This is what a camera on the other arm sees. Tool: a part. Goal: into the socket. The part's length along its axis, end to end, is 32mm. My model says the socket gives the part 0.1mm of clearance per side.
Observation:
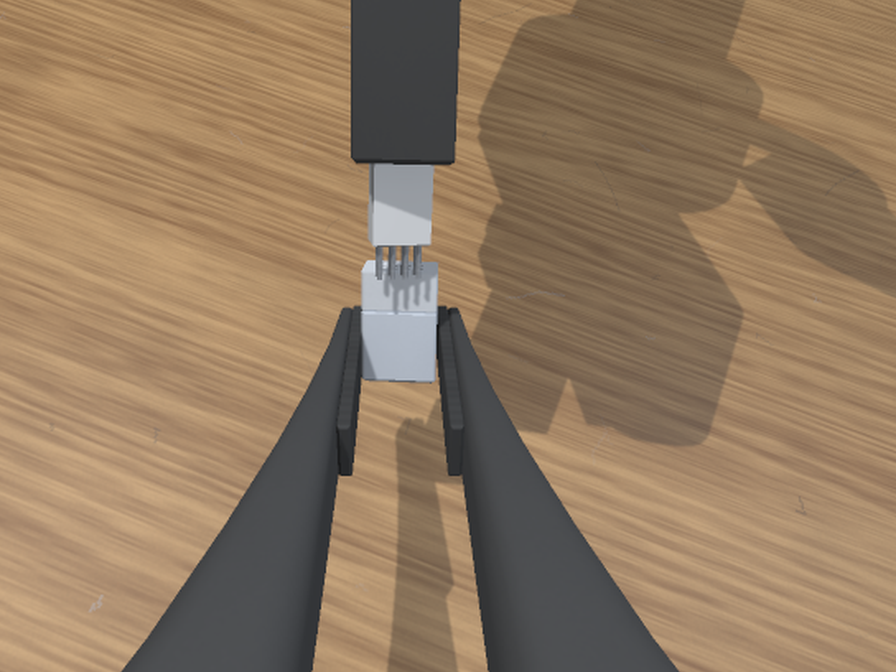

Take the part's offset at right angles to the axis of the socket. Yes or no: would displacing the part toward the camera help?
No
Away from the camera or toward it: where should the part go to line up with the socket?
Away from it
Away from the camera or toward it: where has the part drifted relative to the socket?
Toward it
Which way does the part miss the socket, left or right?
left
